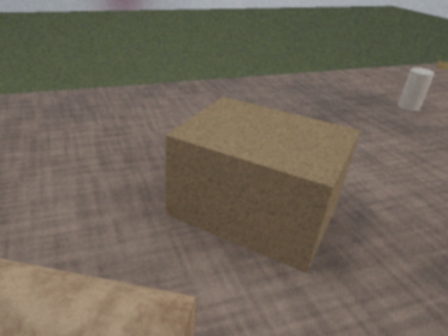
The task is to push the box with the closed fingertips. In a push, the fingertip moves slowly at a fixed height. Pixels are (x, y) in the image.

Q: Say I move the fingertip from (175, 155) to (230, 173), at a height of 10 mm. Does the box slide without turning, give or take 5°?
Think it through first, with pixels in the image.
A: In the image, it goes mostly right.
The center of mass is at (259, 174). Projected to the push's height, it's at (255, 196).
The push's line passes above the center of mass.
Pushing right, above the center of mass, turns it clockwise.
Answer: No.
